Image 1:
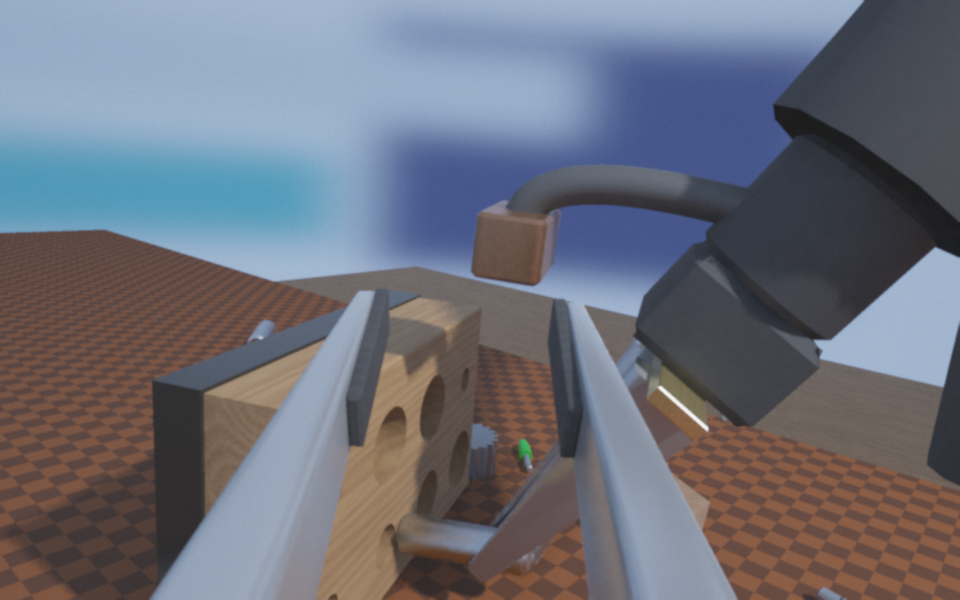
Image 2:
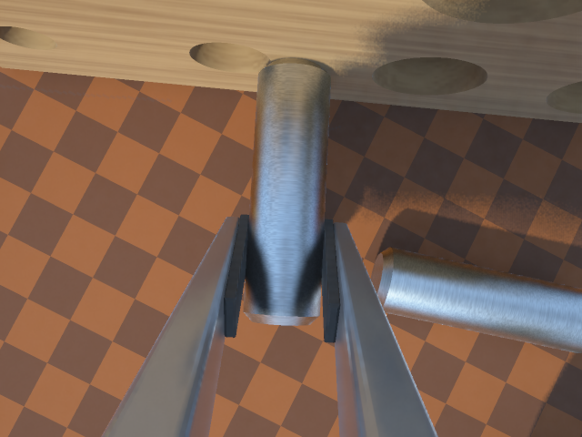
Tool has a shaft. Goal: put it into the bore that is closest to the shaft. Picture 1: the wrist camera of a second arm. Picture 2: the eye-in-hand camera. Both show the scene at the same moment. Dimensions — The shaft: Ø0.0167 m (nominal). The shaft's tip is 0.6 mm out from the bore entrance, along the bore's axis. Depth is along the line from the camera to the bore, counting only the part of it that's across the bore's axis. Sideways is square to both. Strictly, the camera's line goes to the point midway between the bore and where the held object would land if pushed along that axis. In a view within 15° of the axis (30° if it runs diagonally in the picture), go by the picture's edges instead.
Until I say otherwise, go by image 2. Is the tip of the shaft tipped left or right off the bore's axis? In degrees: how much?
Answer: 1° left
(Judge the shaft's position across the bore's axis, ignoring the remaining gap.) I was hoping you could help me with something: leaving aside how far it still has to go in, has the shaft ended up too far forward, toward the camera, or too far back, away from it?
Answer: back
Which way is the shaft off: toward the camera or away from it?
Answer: Away from the camera, 1.0 mm.
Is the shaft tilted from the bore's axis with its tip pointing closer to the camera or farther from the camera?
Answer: farther
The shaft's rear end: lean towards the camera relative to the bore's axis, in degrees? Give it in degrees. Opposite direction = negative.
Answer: 4
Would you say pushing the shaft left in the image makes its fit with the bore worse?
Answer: No
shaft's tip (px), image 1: [401, 532]
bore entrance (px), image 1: [385, 546]
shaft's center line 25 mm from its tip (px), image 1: [456, 541]
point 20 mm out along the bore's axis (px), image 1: [430, 558]
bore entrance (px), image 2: [230, 58]
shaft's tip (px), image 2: [295, 70]
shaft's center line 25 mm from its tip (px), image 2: [289, 177]
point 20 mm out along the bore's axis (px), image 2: [222, 147]
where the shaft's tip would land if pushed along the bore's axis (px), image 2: [295, 67]
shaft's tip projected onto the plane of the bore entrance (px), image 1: [400, 531]
